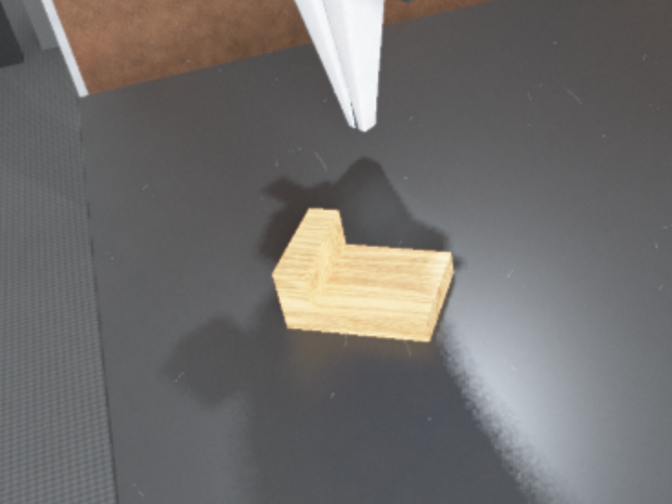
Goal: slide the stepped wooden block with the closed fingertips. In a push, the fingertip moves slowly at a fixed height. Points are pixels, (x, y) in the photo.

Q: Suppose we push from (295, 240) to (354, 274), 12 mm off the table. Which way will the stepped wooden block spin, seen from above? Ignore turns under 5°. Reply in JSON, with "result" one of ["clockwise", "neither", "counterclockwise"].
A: {"result": "clockwise"}
